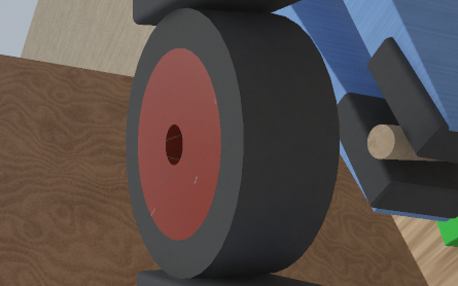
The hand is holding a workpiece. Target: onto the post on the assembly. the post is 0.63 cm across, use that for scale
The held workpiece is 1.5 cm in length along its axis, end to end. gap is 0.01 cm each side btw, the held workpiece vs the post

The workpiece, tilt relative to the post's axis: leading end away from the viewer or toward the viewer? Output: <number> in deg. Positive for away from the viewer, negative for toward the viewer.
-6
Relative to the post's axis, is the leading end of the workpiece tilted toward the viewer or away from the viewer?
toward
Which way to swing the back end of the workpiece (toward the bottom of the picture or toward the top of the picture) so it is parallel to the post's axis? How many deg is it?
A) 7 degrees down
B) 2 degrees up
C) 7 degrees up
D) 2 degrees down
B
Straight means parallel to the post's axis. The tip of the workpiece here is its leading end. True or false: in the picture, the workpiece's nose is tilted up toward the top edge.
True
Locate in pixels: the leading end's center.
(259, 144)
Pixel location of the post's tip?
(380, 141)
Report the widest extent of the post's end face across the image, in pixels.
35 px
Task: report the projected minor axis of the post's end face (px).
27 px
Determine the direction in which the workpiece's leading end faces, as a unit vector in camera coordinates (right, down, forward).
[0.96, -0.01, 0.29]
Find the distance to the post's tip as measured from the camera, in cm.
13.8 cm
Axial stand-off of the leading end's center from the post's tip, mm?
27 mm
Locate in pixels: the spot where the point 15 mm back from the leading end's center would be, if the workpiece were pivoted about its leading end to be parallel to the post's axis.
(181, 141)
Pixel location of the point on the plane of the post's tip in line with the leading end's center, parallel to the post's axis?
(382, 150)
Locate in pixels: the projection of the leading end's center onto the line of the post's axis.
(257, 135)
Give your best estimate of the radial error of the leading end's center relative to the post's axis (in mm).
2 mm
